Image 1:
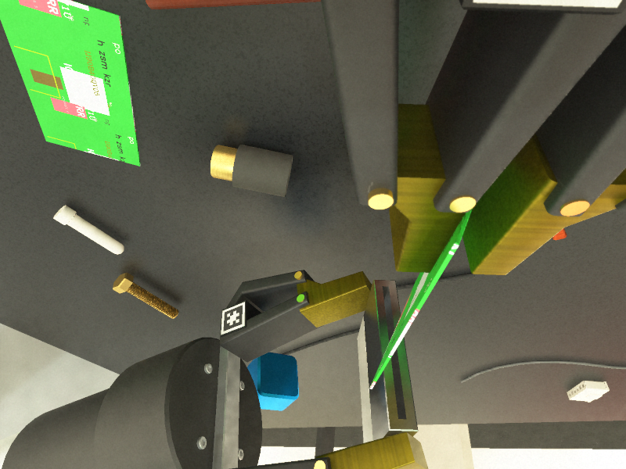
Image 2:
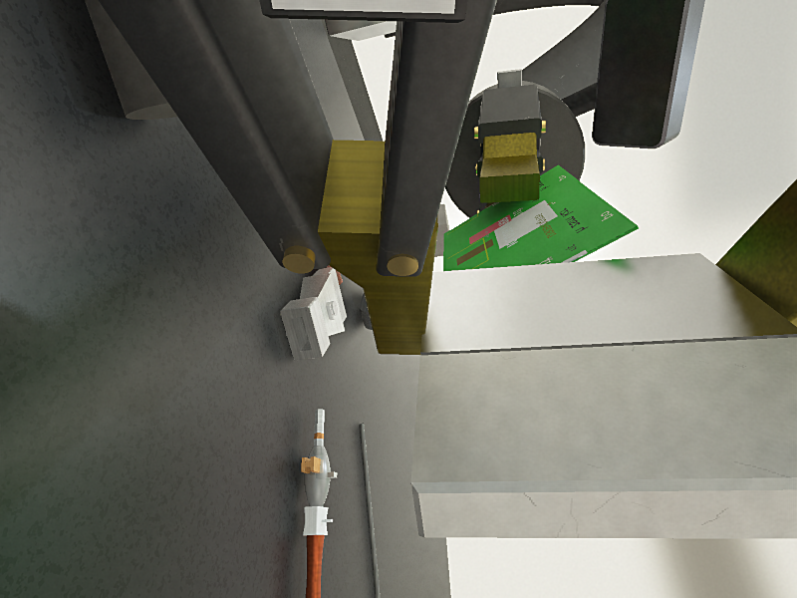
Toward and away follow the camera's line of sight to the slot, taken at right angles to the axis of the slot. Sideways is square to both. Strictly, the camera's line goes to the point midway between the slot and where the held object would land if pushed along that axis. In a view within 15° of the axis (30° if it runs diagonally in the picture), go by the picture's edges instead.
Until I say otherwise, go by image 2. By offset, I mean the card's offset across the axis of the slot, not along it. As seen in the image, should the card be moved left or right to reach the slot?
Right
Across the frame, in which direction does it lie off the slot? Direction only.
left
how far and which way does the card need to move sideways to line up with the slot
5.0 mm right
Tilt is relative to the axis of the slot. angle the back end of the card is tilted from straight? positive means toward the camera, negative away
-2°
